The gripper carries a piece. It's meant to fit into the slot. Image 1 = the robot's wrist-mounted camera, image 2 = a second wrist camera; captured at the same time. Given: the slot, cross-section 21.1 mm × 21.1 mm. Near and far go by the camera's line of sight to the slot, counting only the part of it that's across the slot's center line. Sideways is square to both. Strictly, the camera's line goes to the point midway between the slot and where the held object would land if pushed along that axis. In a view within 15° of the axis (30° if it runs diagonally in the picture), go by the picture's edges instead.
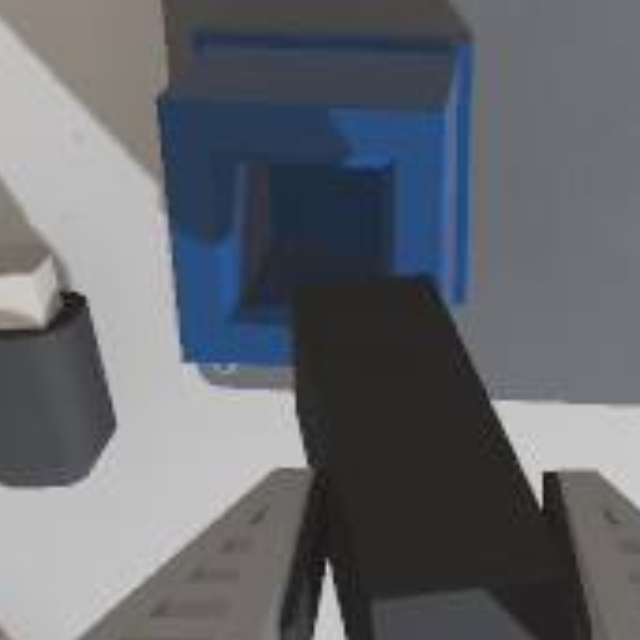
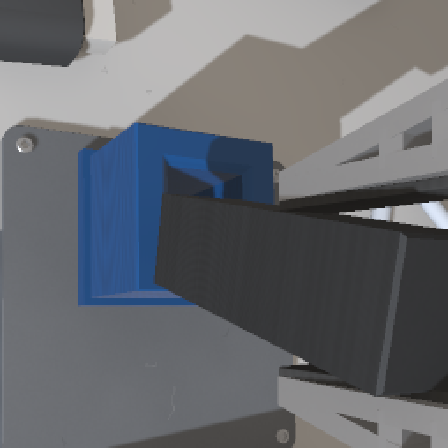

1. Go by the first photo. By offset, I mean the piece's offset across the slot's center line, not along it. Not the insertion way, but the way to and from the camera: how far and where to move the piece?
6.1 mm closer to the camera
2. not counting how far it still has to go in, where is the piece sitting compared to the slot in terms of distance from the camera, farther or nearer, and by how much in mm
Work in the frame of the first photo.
farther, 6.1 mm
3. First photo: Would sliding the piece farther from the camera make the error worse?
Yes
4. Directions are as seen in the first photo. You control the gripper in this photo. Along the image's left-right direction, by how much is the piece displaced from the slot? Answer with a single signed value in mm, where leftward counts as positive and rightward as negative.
-11.6 mm
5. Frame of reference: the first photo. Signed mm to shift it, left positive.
11.6 mm
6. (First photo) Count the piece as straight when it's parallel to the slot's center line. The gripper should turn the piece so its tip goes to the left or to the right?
So the tip goes to the right.
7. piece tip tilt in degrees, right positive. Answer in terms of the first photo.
-15
